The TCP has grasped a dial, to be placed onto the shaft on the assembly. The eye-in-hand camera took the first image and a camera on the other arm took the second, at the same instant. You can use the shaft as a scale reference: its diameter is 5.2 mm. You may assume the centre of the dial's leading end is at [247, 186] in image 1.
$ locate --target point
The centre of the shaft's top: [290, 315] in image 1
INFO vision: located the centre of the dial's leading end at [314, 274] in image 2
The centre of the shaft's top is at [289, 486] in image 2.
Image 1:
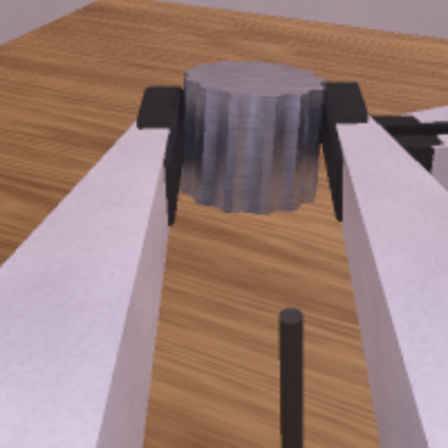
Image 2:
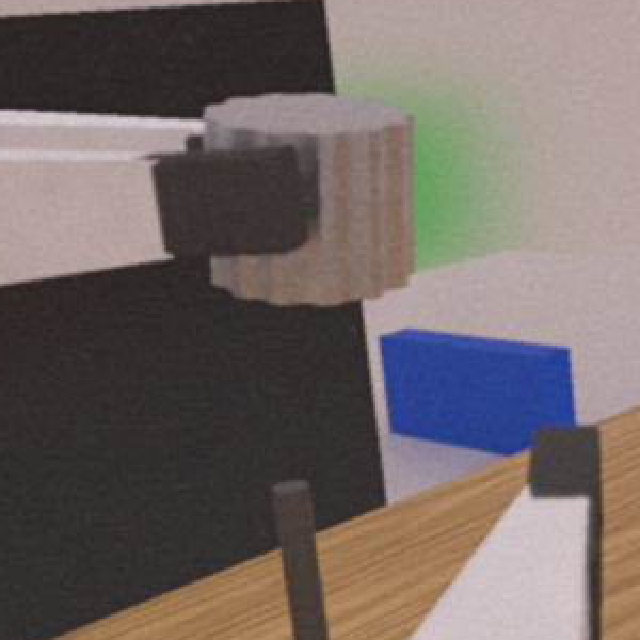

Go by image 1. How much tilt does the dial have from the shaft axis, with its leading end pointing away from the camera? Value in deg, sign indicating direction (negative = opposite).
-9

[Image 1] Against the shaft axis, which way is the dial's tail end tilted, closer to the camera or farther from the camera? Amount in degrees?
farther, 9 degrees

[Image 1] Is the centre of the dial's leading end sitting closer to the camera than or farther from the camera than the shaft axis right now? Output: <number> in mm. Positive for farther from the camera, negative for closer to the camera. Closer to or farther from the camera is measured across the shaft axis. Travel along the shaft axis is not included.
4

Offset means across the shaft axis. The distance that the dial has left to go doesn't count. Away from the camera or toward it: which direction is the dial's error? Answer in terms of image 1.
Away from the camera.

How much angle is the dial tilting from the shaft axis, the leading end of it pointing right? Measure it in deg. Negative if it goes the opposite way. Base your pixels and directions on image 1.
-5

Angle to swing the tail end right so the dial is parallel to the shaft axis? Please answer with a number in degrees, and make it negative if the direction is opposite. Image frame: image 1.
-5
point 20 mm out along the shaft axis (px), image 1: [290, 235]
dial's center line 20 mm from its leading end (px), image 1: [254, 93]
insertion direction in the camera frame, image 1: [0.03, 0.93, 0.36]
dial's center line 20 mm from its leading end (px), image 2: [310, 136]
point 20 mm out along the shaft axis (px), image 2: [270, 352]
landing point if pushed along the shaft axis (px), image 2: [340, 468]
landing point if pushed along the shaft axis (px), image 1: [251, 304]

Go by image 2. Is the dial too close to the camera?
No.

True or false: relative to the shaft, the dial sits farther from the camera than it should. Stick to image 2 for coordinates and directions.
True

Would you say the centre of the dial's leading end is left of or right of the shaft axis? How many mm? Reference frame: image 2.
right, 7 mm

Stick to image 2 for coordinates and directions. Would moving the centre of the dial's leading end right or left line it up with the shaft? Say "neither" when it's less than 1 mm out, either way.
left
